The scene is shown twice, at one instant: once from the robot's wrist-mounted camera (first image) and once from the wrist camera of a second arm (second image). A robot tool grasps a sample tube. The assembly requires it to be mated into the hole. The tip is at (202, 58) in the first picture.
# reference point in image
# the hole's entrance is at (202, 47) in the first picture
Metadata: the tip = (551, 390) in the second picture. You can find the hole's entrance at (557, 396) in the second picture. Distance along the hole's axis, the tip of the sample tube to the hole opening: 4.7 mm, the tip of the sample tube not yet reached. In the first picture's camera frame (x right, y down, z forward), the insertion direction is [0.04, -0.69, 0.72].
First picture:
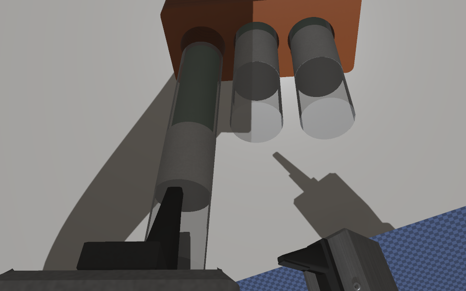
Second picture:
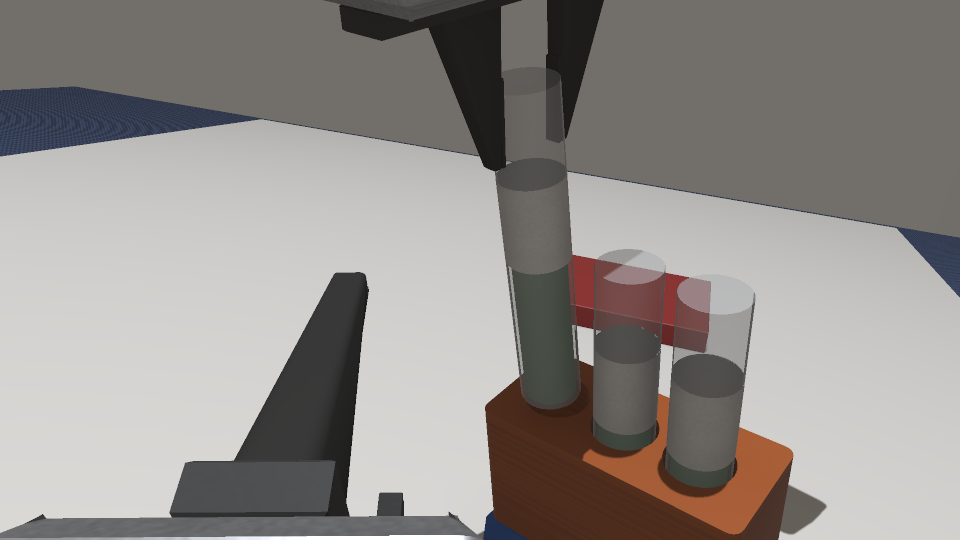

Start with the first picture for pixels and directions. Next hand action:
Tilt the sample tube's rear end 4° nearer to the camera, pivoting on its tip. Shift the sample tube 1 mm to the left and 3 mm nearer to the camera. Then slide it straight in.

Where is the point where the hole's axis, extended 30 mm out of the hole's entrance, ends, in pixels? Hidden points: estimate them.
(196, 80)

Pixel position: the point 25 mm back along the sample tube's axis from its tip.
(197, 90)

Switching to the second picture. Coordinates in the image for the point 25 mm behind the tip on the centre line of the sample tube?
(545, 334)

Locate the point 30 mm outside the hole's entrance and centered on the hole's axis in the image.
(556, 326)

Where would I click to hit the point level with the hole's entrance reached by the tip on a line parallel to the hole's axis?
(551, 400)

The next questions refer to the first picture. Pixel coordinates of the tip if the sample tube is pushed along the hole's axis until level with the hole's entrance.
(203, 53)

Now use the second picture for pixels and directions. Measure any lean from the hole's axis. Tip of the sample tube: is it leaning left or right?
Right.

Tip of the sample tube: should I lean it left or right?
Left.

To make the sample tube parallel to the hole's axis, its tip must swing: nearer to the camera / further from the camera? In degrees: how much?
4° nearer

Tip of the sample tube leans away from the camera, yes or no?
Yes
